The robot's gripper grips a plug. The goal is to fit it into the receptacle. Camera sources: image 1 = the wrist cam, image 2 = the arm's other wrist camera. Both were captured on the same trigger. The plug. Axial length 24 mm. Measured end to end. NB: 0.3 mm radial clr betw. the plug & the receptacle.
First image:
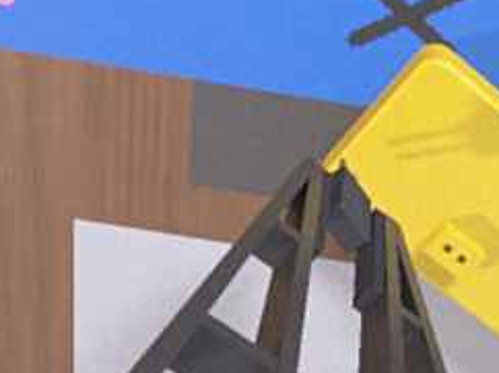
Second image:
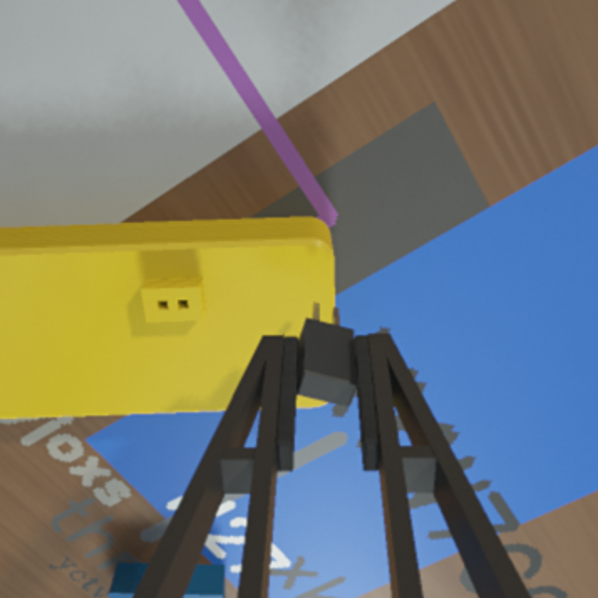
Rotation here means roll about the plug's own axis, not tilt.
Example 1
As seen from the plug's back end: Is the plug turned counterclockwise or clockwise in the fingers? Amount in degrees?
17 degrees clockwise
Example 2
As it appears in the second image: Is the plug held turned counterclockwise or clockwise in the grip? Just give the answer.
clockwise
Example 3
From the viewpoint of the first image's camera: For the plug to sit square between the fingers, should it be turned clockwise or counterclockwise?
counterclockwise
